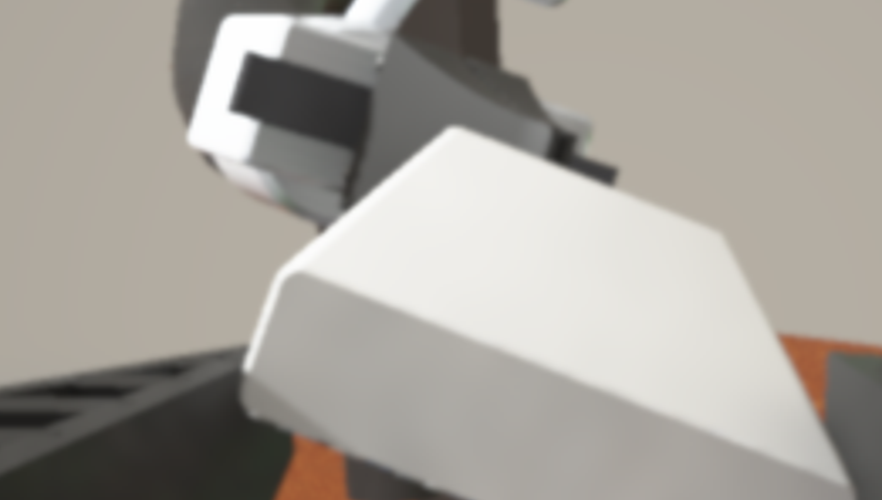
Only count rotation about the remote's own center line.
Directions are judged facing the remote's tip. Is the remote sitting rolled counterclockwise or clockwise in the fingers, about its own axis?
Counterclockwise
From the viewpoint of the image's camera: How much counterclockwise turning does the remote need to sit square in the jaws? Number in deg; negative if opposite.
21
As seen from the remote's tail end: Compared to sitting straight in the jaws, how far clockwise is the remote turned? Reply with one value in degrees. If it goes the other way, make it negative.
21
